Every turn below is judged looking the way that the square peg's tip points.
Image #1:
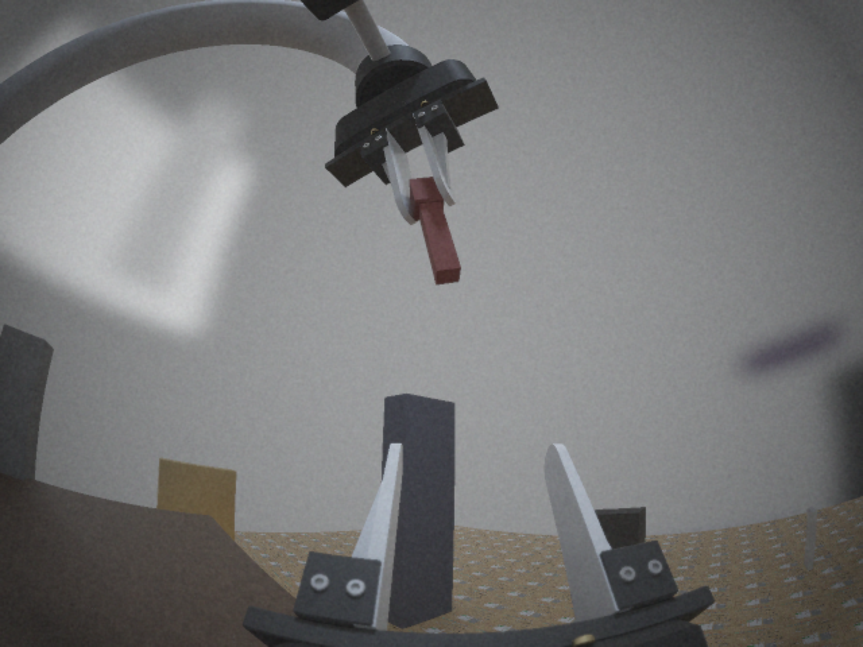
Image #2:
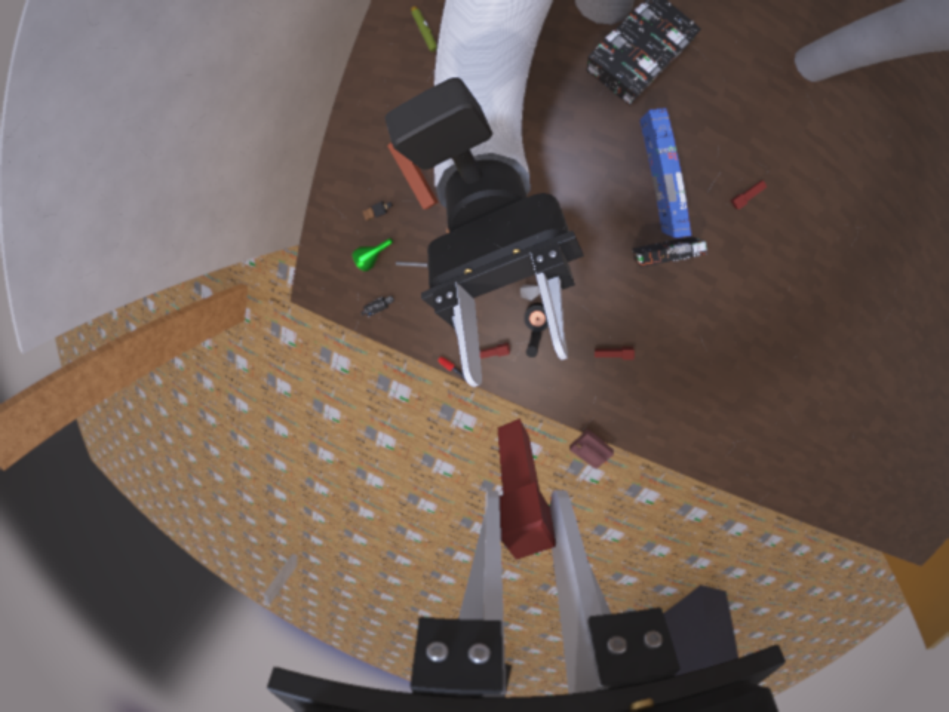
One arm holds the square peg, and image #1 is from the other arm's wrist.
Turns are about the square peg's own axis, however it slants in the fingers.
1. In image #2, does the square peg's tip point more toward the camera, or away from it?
away
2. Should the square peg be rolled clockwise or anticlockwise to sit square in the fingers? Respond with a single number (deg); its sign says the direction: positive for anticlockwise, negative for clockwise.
-28
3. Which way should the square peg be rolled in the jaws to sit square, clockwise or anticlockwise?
clockwise
